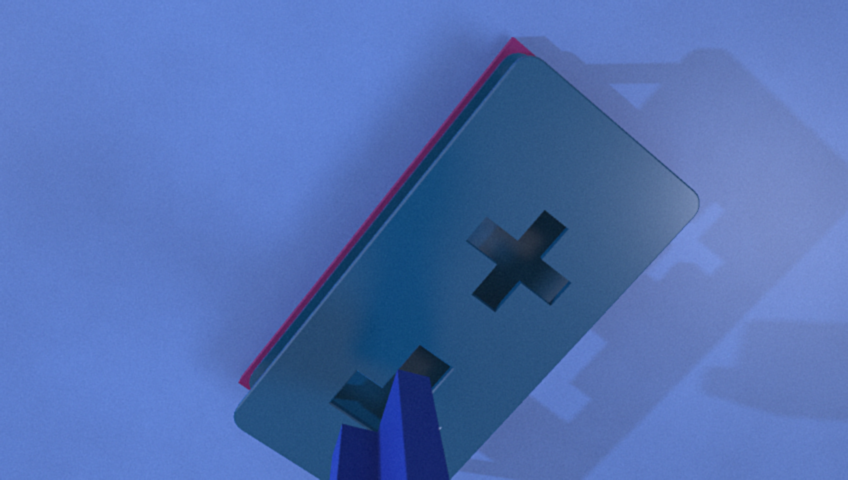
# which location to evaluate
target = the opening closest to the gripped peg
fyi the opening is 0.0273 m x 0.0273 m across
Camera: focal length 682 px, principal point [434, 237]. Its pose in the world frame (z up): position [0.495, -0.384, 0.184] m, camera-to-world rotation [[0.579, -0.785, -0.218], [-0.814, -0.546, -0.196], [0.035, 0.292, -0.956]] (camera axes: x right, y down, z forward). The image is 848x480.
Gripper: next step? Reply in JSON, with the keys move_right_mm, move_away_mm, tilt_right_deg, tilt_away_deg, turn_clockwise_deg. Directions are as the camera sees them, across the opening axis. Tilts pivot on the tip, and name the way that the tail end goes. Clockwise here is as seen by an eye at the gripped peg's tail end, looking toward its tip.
{"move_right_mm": 1.2, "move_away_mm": 6.2, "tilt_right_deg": -3, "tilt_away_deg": 5, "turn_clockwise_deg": 21}
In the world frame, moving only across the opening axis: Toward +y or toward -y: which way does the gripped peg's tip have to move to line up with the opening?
-y
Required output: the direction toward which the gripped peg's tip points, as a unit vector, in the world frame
[-0.10, -0.01, -0.99]
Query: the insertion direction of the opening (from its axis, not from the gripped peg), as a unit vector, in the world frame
[0.00, 0.00, -1.00]
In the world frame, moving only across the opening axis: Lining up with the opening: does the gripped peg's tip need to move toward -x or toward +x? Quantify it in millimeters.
4.5 mm -x
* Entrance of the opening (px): [403, 394]
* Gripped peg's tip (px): [398, 419]
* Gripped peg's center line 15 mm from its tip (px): [400, 452]
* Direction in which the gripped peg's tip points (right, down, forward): [-0.09, -0.20, 0.98]
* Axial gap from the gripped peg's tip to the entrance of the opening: 21.8 mm
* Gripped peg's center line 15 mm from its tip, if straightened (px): [396, 458]
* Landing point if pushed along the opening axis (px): [399, 373]
